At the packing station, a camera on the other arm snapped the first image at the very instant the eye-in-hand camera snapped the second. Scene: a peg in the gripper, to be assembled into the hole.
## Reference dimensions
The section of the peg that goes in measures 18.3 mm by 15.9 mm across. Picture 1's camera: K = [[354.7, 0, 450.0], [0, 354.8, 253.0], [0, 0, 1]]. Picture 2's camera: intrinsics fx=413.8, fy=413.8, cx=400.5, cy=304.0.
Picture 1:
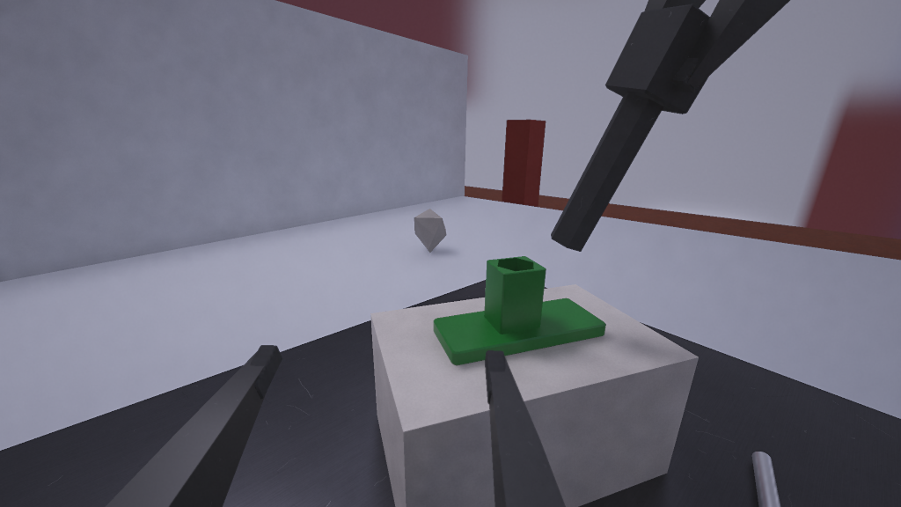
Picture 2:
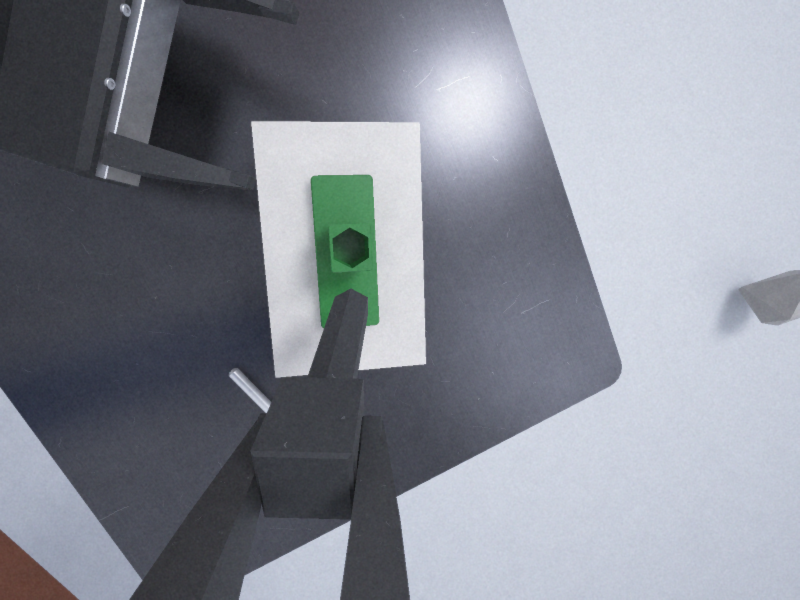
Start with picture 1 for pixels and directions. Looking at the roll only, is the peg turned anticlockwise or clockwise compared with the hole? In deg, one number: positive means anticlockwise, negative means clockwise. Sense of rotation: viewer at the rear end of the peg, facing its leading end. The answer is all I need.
-2
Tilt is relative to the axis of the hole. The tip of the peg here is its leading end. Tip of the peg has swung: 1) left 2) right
1
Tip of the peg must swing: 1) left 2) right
2
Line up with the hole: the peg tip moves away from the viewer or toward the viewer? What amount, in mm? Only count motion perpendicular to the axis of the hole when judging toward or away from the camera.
toward, 13.9 mm
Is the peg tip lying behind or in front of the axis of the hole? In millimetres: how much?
behind, 13.9 mm
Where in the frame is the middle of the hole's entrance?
(515, 264)
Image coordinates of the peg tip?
(565, 242)
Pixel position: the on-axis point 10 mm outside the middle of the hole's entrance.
(517, 245)
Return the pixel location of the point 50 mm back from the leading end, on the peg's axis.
(616, 149)
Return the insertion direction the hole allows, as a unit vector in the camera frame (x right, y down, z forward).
[-0.01, 0.95, 0.32]
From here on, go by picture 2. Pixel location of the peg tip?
(351, 305)
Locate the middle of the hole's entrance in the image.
(351, 248)
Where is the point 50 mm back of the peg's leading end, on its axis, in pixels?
(336, 367)
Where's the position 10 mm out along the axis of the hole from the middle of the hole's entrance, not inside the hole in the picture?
(352, 248)
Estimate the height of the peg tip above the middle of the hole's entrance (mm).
9.4 mm
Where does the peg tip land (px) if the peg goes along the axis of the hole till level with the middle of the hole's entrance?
(350, 302)
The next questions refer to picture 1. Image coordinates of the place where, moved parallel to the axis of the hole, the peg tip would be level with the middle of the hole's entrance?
(563, 260)
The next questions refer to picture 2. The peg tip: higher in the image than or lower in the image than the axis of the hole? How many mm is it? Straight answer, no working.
lower, 27.2 mm
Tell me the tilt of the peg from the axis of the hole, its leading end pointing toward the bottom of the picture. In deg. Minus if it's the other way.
-18
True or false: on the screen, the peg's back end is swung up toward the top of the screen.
False
